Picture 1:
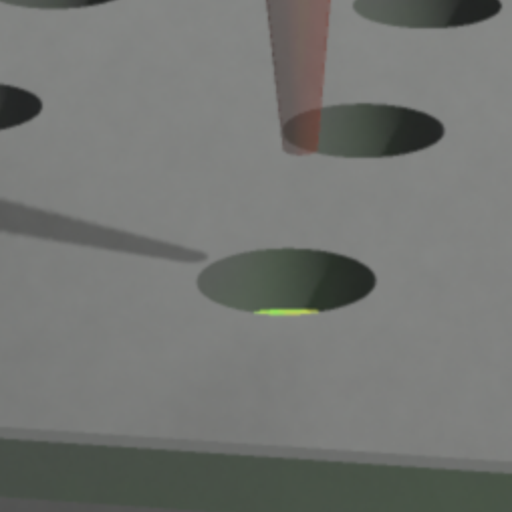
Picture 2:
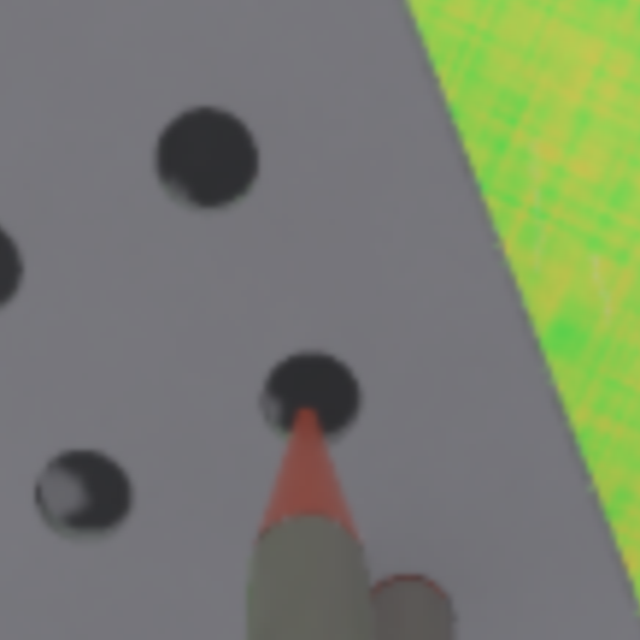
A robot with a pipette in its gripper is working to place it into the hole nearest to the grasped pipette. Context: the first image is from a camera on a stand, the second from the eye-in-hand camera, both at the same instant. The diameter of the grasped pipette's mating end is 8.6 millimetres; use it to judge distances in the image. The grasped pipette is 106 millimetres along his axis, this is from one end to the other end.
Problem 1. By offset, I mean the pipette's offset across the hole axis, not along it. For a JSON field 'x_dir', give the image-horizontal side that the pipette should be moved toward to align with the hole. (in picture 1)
left
